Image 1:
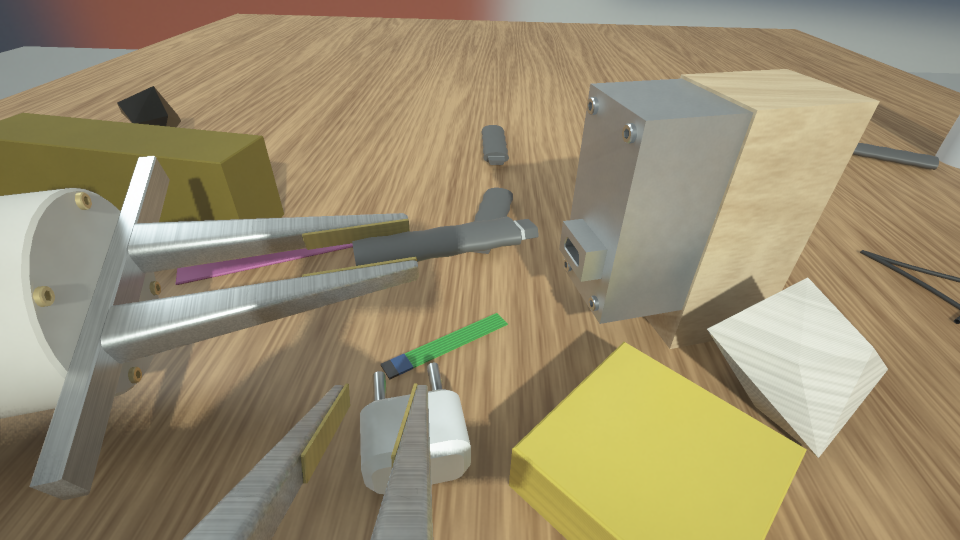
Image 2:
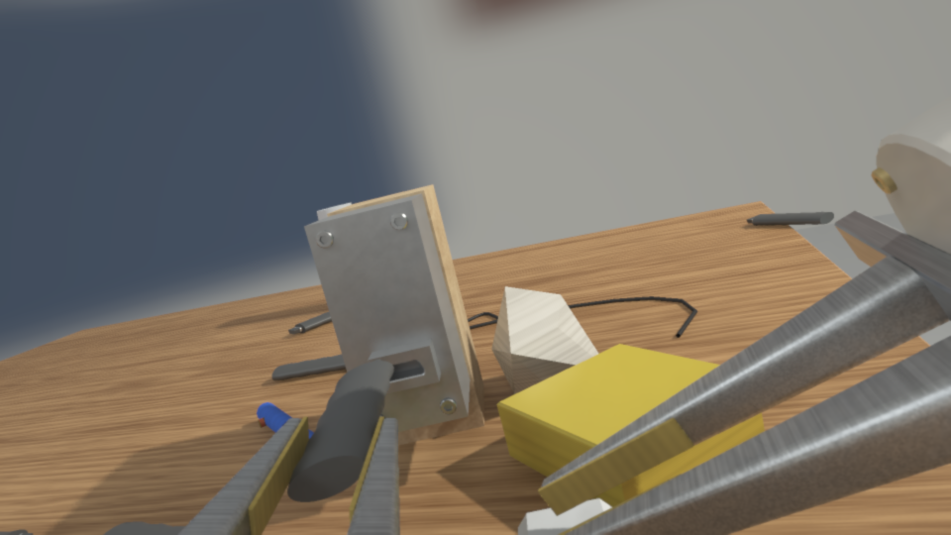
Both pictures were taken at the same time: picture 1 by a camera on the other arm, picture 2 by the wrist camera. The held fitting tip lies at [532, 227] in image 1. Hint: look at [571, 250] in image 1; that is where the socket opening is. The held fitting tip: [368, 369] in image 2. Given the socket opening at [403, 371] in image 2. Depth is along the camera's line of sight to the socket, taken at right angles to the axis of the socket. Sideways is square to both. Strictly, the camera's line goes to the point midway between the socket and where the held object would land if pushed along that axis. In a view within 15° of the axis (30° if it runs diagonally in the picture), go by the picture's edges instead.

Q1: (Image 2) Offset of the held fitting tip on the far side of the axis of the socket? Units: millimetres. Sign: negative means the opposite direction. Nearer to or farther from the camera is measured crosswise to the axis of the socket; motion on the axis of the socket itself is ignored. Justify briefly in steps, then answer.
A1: Image 2: tip at [368, 369], socket at [403, 371]
Image 1: tip at [532, 227], socket at [571, 250]
Let g be the gap along the axis, d the offset away from image 2's camera, and s the offset to the right in image 2
s ≈ -10.2 mm
In image 2 it looks 2.9 mm out along the axis: 0.37 g + 0.93 d + 0.07 s = 2.9
In image 1 it looks 12.4 mm out along the axis: 0.92 g + 0.37 d - 0.1 s = 12.4
Solving: g = 12.9 mm, d = -1.2 mm
So: -1.2

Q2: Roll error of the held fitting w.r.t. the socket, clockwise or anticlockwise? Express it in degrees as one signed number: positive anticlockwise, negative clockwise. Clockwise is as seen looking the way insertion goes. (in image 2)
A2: +11

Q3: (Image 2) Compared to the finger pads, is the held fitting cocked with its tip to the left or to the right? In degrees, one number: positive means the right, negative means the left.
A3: -2

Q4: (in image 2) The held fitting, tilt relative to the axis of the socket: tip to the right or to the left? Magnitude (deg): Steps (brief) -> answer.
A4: Tip at [368, 369]
50 mm back along its center line: [337, 450]
If it were straight, that would be at [325, 450]
The difference has a component of 10.5 px to the right
At about 4.65 px/mm, that's 10.5 / 4.65 = 2.3 mm
Its tail end leans asin(2.3 / 50) = 3° that way, so its tip points to the left
So: Left, 3°
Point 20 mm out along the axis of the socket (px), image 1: [518, 257]
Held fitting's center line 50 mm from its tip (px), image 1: [391, 249]
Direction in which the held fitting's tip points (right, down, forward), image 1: [0.96, -0.17, 0.24]
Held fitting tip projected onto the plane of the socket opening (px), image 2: [375, 355]
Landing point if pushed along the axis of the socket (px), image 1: [566, 223]

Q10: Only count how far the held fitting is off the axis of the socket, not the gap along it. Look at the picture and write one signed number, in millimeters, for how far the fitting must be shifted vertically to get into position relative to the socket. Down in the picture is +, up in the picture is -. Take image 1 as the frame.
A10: +10.1 mm

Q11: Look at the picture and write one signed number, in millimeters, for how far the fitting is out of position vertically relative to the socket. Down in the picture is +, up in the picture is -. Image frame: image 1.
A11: -10.1 mm

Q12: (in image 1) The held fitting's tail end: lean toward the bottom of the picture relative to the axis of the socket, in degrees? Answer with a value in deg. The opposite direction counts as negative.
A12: +2
